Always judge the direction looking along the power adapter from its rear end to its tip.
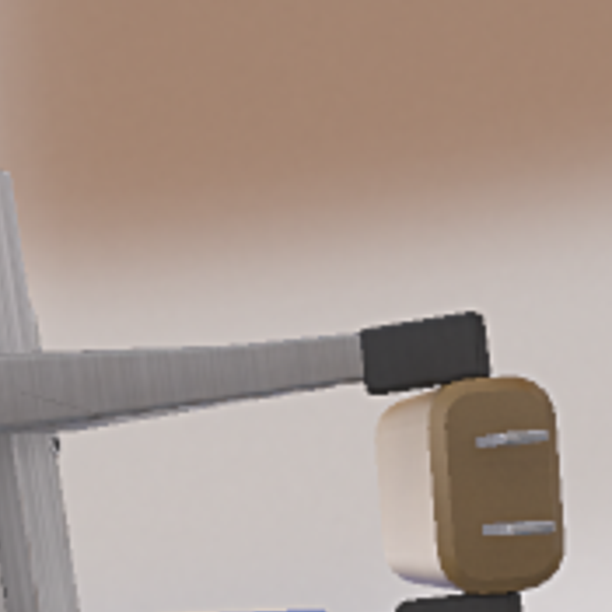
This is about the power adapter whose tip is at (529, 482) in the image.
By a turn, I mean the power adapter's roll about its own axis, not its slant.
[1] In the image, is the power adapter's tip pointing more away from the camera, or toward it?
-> toward

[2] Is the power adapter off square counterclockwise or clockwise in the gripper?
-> counterclockwise
